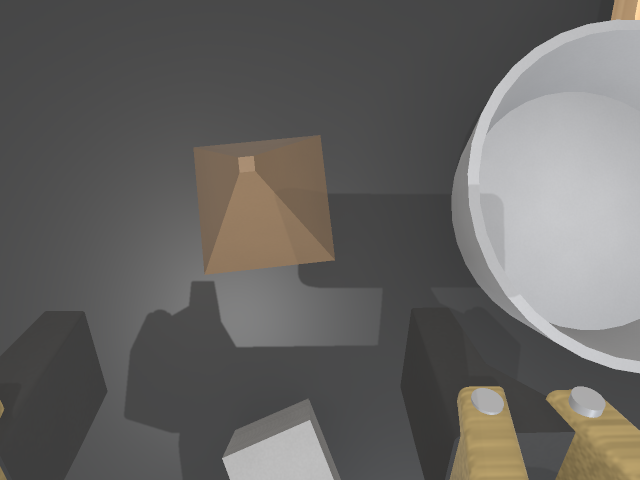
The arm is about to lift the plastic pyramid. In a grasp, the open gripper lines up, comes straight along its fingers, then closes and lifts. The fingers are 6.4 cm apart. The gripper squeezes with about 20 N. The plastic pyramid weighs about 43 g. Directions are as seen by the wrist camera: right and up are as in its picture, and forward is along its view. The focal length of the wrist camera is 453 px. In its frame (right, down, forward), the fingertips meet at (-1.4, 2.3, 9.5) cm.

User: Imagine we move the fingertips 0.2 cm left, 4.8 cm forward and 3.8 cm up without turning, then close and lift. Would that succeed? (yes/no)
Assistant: yes
